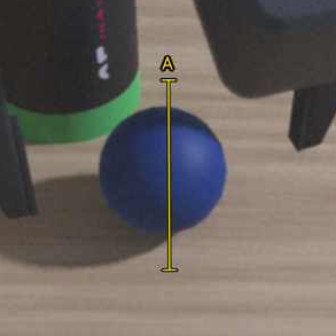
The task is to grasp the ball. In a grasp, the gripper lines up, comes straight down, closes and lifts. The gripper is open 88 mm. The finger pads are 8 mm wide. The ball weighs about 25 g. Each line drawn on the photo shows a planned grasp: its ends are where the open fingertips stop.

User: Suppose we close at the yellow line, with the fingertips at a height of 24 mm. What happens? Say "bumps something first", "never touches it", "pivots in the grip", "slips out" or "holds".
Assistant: holds
